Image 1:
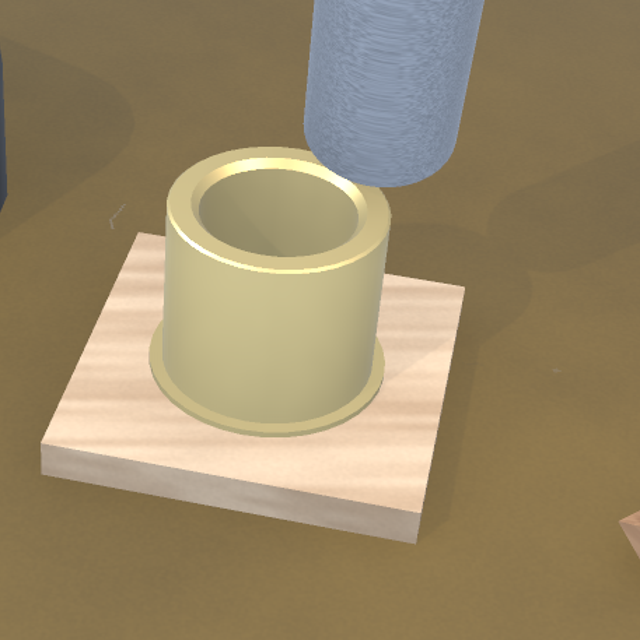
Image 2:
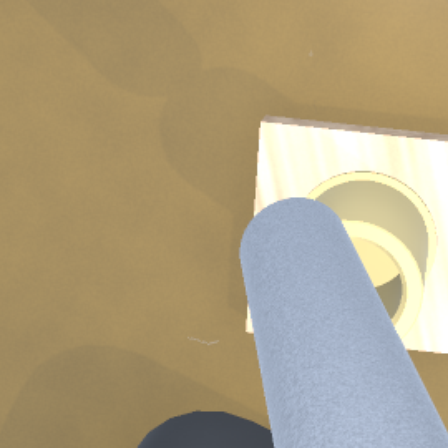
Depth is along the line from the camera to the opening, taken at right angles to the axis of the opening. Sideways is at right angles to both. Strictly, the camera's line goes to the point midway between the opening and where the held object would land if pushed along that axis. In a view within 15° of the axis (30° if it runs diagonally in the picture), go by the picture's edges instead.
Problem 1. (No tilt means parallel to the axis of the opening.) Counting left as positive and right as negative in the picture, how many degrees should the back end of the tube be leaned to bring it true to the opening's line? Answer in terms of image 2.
16°
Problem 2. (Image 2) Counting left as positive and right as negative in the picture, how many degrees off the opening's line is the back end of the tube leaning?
-16°
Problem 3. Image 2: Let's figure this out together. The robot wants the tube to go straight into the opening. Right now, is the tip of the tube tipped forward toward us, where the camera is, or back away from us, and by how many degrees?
Back away from us, 7 degrees.
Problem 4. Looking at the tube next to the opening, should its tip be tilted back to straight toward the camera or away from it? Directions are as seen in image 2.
Its tip should be tilted back toward the camera.
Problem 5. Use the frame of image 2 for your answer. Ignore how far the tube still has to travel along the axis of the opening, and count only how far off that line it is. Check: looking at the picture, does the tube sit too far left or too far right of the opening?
Too far left
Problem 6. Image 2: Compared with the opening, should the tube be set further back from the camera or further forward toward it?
Further back
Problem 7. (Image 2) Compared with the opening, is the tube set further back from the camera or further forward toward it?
Further forward
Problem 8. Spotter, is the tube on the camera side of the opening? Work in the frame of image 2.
Yes
